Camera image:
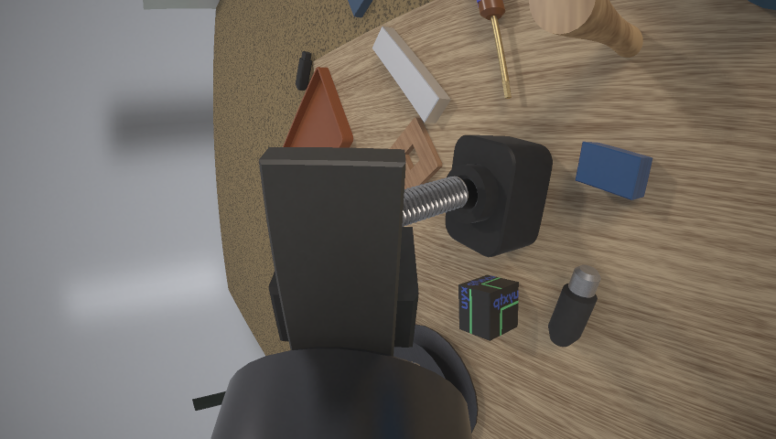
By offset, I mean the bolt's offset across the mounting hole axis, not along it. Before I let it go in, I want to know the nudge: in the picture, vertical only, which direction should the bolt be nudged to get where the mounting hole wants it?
Down

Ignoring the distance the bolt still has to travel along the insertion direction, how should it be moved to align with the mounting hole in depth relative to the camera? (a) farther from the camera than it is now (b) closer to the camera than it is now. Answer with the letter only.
a

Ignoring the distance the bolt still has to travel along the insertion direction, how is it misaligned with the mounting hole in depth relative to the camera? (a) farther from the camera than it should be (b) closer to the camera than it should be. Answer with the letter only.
b

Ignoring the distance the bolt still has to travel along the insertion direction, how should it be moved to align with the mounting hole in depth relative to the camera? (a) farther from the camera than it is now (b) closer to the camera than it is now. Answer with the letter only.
a

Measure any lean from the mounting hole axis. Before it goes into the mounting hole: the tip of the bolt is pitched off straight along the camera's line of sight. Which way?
Toward the lens

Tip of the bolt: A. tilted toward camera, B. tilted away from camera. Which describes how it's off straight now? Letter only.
A

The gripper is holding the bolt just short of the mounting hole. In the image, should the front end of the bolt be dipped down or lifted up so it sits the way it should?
down

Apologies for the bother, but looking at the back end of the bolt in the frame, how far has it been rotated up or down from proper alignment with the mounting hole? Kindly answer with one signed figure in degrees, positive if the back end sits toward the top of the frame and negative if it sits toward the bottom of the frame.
-8°
